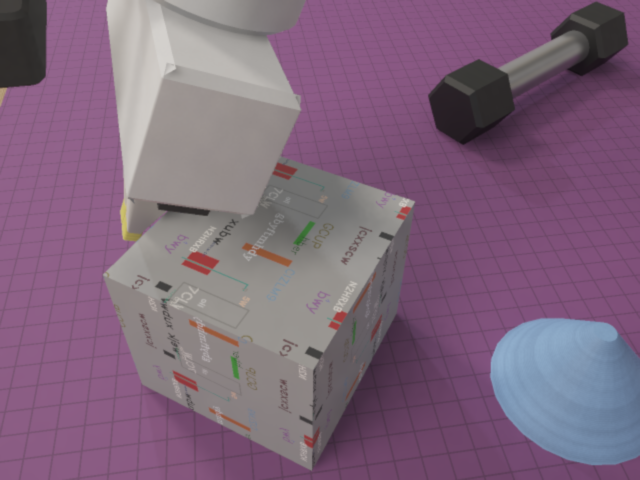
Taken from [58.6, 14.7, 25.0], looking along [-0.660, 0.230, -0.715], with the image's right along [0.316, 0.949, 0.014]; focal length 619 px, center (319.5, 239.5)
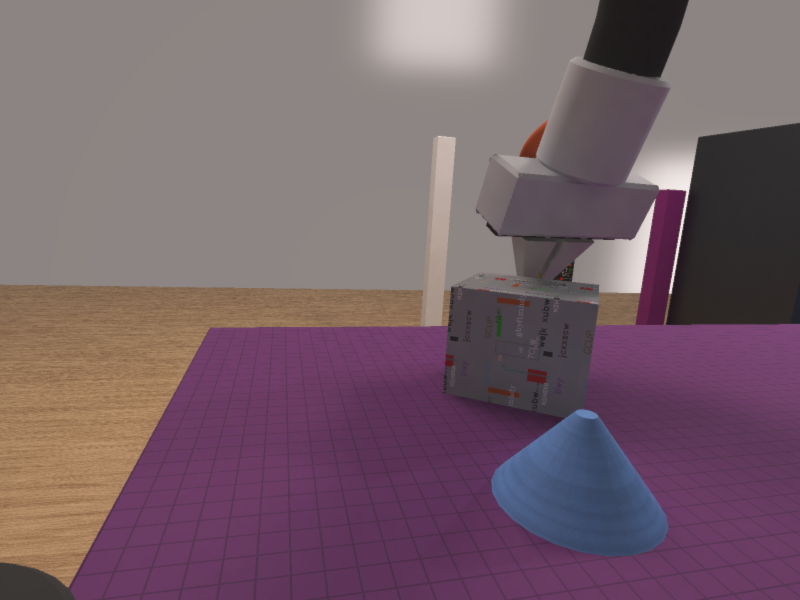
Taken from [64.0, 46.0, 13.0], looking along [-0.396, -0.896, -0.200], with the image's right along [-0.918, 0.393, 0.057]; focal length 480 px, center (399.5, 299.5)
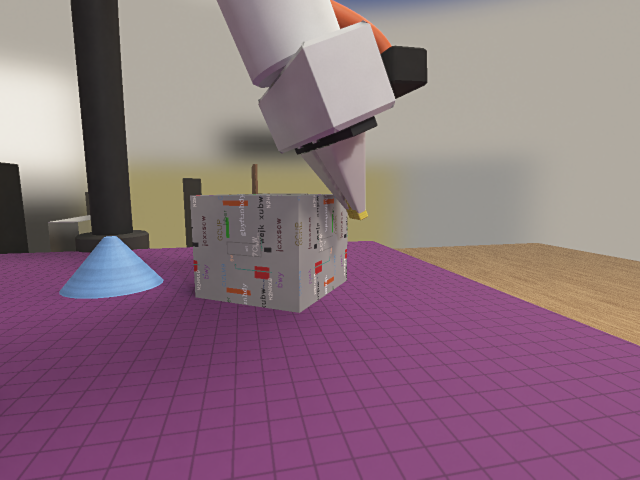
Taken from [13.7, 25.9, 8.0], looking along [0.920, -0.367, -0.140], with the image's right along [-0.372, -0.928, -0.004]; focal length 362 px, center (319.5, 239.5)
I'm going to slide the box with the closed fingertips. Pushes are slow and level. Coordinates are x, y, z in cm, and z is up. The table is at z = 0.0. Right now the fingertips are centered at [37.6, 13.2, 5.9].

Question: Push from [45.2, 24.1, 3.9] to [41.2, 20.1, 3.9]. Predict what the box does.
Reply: It slides, and turns counterclockwise by about 30° (seen from above).
